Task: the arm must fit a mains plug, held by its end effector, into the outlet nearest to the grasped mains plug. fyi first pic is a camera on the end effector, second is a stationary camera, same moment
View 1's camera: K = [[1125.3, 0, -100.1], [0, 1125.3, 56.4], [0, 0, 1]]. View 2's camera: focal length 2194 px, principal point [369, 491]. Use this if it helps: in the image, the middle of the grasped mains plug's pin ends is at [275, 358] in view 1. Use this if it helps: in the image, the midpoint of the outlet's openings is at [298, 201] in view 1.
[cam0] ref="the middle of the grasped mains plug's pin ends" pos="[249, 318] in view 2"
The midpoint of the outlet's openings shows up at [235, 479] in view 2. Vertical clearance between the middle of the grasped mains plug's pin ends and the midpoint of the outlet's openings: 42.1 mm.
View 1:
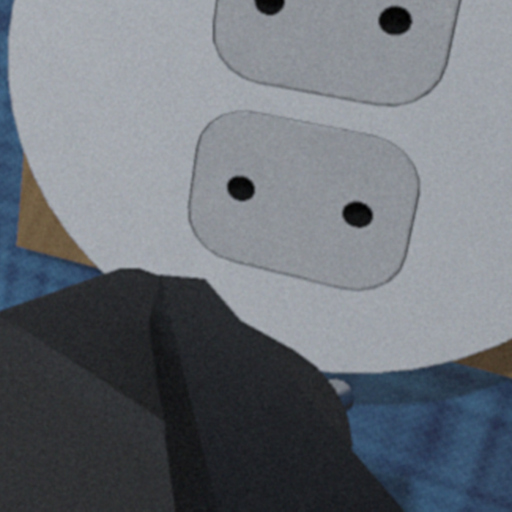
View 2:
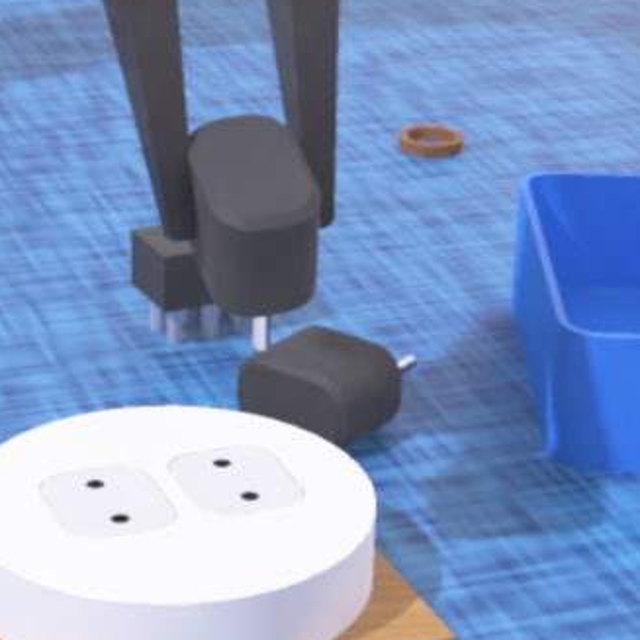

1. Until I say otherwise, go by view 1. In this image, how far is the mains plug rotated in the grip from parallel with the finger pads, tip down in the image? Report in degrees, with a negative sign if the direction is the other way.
6
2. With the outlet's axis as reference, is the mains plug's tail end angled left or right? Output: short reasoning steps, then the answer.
Tip at [275, 358]
30 mm back along its center line: [152, 424]
If it were straight, that would be at [232, 493]
The difference has a component of 98.8 px left
At about 9.11 px/mm, that's 98.8 / 9.11 = 10.8 mm
Its tail end leans asin(10.8 / 30) = 21° that way, so its tip points right
So: left
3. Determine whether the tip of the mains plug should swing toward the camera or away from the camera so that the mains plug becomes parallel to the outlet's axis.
toward
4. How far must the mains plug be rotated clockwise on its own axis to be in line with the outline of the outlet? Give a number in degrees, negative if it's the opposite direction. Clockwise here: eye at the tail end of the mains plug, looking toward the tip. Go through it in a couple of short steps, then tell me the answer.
Across its tip, its midline runs from [203, 317] to [354, 403]
Matched to the outlet, that would run from [202, 323] to [356, 396]
So it's rolled about 5° clockwise
So: -5
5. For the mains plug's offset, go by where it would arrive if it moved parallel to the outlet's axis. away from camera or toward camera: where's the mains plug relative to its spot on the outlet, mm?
away from camera, 3.9 mm
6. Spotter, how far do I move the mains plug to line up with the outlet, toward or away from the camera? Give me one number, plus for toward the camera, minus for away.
+3.9 mm
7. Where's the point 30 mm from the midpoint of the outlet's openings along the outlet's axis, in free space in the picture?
[268, 283]
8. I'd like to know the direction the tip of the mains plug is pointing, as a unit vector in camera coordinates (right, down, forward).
[0.72, -0.08, 0.69]
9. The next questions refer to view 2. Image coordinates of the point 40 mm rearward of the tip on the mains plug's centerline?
[252, 195]
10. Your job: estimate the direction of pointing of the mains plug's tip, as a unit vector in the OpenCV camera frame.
[-0.06, 0.64, 0.76]
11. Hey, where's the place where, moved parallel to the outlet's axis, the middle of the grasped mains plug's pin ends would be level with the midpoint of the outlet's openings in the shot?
[246, 470]
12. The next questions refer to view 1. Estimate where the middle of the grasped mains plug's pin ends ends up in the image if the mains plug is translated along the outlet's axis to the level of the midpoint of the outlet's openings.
[315, 229]
